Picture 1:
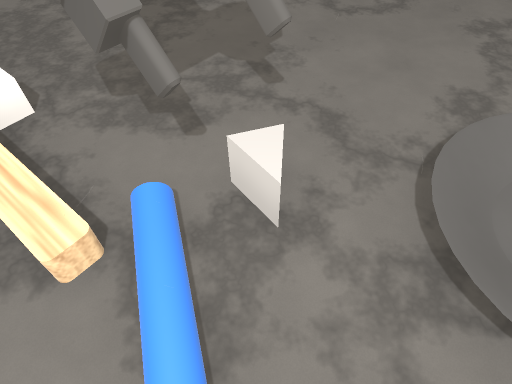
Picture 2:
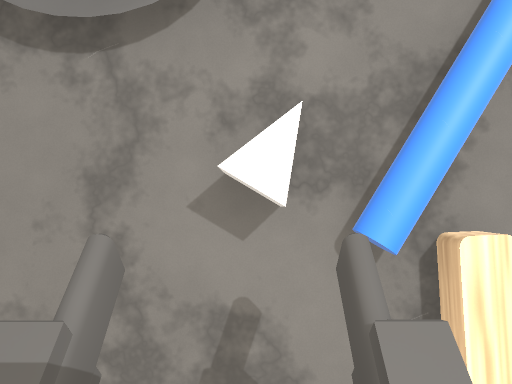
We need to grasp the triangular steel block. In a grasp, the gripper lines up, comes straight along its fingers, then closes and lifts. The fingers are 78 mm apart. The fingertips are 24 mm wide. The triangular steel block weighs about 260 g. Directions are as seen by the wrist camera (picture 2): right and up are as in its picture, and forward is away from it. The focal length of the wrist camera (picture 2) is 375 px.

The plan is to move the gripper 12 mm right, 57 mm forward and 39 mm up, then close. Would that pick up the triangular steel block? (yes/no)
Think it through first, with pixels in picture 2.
Open fingertips: [183, 158] and [336, 157]
Their height above the table: 20 mm
Way in: clear.
The fingers overlap it by 32 mm from their tips.
Width at the pads: 34 mm
Once gripped, the pads press on it about 5° from head-on.
Weight: about 260 g
Center of mass: [267, 162]
The pads can hold that.
Answer: yes

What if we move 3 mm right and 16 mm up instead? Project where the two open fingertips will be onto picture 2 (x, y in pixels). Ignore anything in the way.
[130, 207] and [347, 206]

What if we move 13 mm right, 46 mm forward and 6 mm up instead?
[182, 223] and [344, 223]
